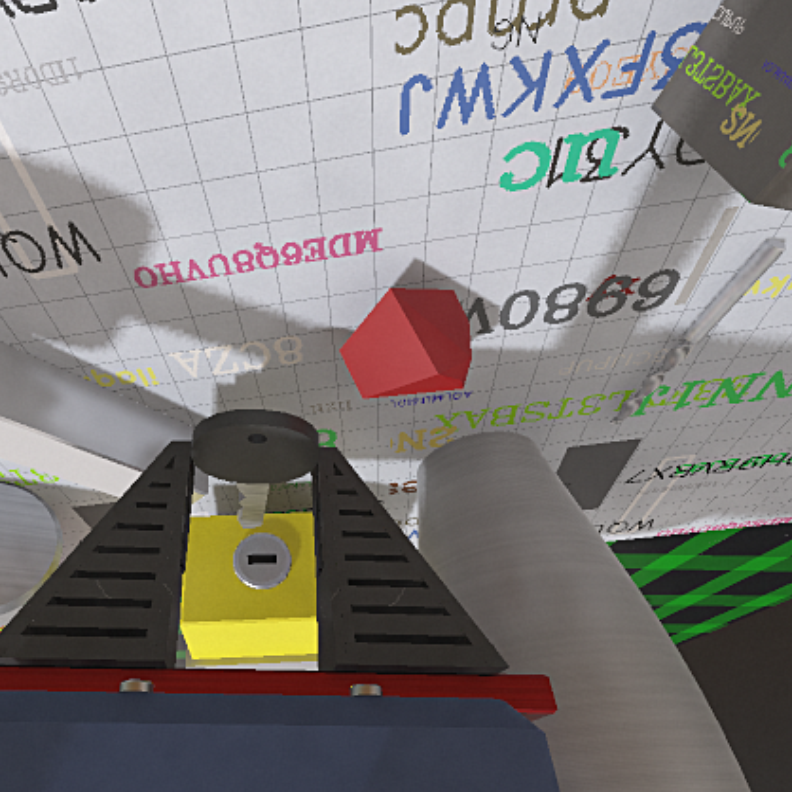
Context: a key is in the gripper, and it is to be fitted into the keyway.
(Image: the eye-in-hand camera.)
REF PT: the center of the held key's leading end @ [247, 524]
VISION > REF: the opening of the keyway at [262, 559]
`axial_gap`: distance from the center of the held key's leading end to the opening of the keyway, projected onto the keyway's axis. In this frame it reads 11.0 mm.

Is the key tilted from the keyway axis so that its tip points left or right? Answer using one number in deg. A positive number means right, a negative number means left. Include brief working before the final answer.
Tip at [247, 524]
50 mm back along its center line: [256, 439]
If it were straight, that would be at [241, 416]
The difference has a component of 14.7 px right
At about 4.71 px/mm, that's 14.7 / 4.71 = 3.1 mm
Its rear end leans asin(3.1 / 50) = 4° that way, so its tip points left
=> -4

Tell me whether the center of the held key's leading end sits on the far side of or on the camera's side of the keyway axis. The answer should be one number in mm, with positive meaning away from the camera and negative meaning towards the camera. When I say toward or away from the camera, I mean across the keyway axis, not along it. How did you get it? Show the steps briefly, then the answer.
Tip at [247, 524], keyway at [262, 559]
Gap along the axis ≈ 11.0 mm
Pushed straight in, it lands at [248, 540]
Its miss has a component of 18.8 px away from the camera
Scale that way ≈ 3.14 px/mm
Offset = 18.8 / 3.14 = 6.0 mm
=> +6.0

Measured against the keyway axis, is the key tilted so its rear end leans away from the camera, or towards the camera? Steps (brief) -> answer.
If it were straight, the key would be seen about 27° from end-on
It's seen about 20° from end-on
Its rear end leans 27 - 20 = 7° towards the camera, so its tip points away from the camera
=> Towards

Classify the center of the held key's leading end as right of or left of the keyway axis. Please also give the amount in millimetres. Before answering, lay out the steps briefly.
Tip at [247, 524], keyway at [262, 559]
Gap along the axis ≈ 11.0 mm
Pushed straight in, it lands at [248, 540]
Its miss has a component of 13.3 px left
Scale that way ≈ 3.36 px/mm
Offset = 13.3 / 3.36 = 4.0 mm
=> Left, 4.0 mm
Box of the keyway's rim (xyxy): [247, 553, 277, 564]
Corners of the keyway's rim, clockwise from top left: [247, 554], [276, 553], [277, 563], [247, 564]
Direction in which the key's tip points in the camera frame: [-0.08, 0.52, 0.85]
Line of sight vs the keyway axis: 24 degrees
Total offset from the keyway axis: 7.2 mm
